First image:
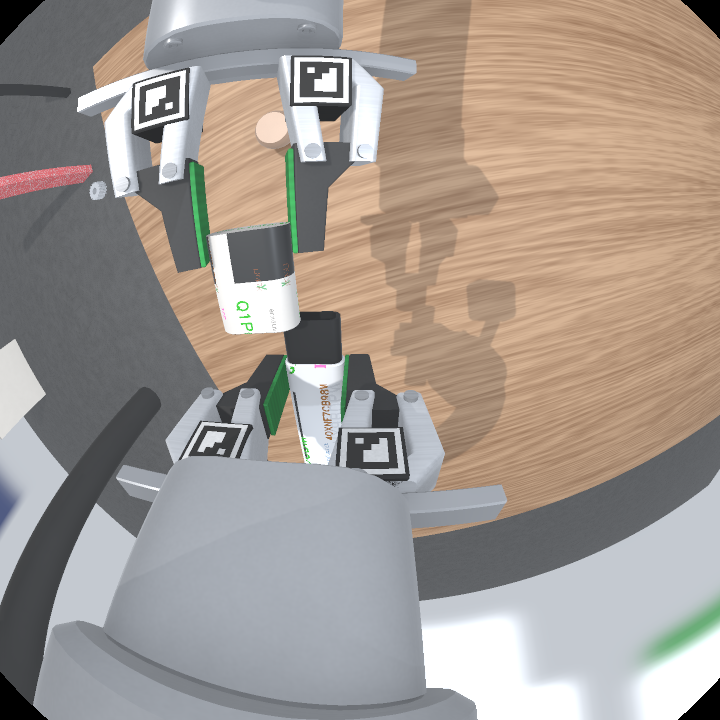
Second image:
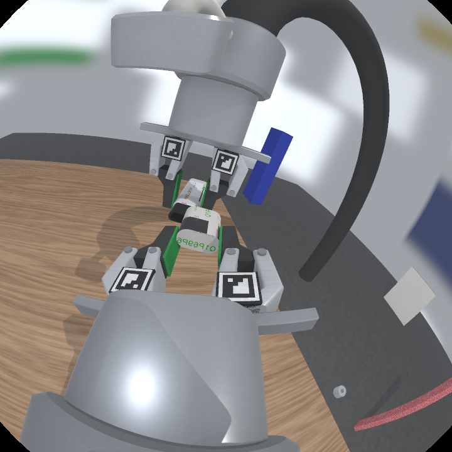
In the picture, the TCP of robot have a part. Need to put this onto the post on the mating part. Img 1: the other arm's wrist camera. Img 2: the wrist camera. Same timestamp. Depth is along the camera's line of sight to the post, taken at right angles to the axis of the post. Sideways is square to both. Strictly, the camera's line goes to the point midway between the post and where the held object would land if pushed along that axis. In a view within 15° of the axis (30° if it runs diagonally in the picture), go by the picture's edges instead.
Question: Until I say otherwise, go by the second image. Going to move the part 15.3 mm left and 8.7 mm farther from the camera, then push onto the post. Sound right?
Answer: Yes. It's already straight, so go ahead.
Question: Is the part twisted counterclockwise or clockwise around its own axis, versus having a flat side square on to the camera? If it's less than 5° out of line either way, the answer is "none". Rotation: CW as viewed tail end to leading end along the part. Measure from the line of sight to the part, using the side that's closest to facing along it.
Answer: none
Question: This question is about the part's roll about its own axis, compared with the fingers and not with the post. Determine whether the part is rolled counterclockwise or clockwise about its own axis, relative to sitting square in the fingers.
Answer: Clockwise
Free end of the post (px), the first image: (310,315)
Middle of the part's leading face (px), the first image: (261,324)
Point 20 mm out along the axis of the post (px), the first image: (306,261)
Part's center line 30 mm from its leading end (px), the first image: (247,237)
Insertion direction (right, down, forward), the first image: [0.00, 0.85, 0.53]
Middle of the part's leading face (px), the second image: (203,216)
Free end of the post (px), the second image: (181,218)
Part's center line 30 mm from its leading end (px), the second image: (198,238)
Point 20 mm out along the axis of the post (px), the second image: (175,232)
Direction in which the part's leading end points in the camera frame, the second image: [-0.02, -0.50, 0.87]
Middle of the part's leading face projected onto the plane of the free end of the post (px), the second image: (203,216)
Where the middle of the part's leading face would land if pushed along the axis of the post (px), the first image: (262,325)
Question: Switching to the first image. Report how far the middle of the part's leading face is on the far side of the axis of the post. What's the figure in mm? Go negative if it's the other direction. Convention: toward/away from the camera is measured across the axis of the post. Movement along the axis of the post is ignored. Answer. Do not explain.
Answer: -2.4
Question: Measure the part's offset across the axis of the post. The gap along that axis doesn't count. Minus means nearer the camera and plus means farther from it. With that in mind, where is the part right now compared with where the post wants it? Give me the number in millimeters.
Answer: -2.4 mm
